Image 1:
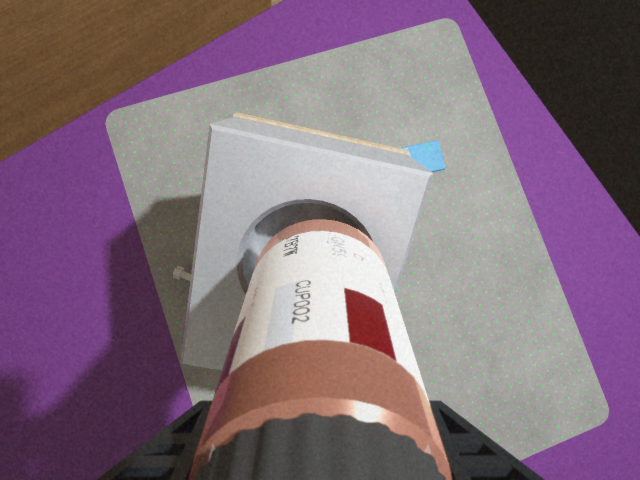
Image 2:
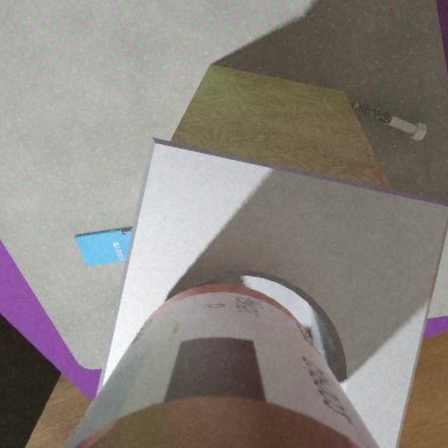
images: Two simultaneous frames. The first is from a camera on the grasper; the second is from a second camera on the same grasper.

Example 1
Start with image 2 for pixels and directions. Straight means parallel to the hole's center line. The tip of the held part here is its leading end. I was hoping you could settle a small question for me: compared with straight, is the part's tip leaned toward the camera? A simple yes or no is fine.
No

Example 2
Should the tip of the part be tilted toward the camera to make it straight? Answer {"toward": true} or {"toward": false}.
{"toward": true}

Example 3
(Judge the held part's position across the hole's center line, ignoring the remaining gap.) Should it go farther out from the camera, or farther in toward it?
Farther out from the camera, 1 mm.

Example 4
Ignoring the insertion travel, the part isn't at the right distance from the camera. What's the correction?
Move it farther from the camera.

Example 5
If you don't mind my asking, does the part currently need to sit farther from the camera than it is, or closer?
farther

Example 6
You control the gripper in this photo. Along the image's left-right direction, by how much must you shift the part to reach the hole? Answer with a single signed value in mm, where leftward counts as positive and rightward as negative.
-5 mm

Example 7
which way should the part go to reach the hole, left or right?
right

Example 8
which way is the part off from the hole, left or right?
left
